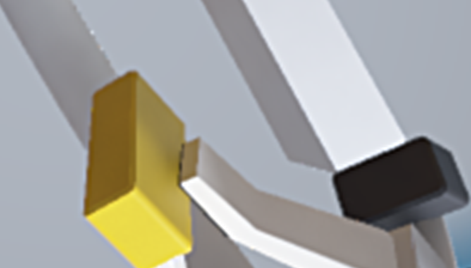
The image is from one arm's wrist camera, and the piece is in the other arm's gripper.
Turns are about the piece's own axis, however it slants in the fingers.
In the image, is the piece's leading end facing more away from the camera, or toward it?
toward
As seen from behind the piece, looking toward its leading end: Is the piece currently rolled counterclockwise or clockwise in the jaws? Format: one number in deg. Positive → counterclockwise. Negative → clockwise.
-8
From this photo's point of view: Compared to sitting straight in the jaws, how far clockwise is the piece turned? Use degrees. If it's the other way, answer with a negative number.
-8
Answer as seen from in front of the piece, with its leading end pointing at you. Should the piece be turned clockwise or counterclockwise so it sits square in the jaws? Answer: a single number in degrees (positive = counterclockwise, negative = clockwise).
-8
